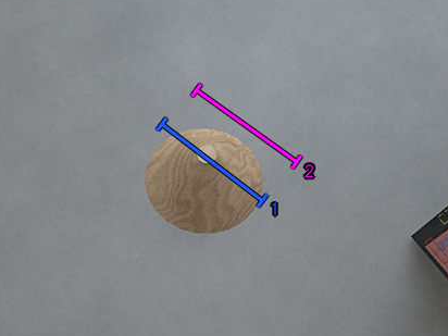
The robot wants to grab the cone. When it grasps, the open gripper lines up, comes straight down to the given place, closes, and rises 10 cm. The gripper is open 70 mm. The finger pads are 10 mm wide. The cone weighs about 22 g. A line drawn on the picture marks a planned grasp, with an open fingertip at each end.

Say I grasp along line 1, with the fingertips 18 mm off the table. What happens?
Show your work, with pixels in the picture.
Open fingertips: (161, 124) and (262, 200)
Way in: clear.
The fingers overlap it by 9 mm from their tips.
They meet a corner or a slope.
That's too steep for friction to hold.
Answer: It slips out of the fingers as they lift.
